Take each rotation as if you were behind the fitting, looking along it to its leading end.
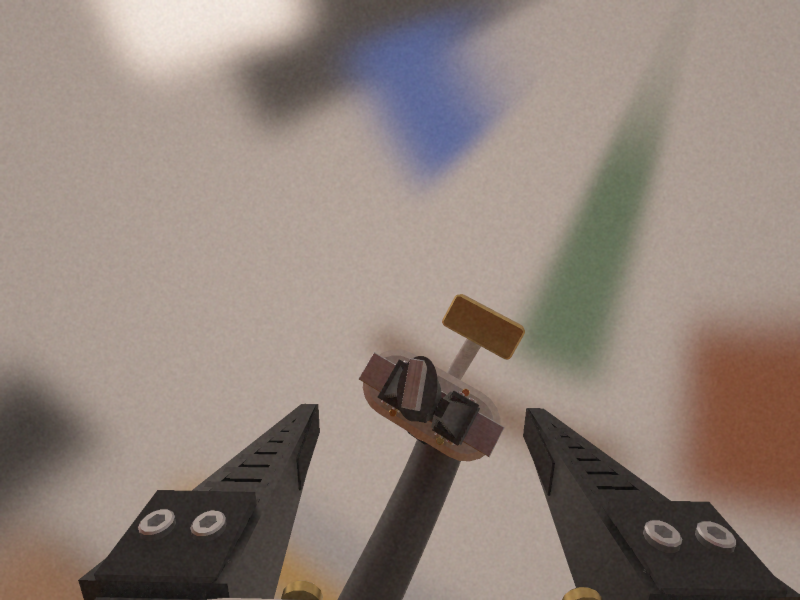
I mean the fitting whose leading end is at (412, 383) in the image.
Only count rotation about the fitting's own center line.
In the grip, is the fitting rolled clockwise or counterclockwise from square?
clockwise
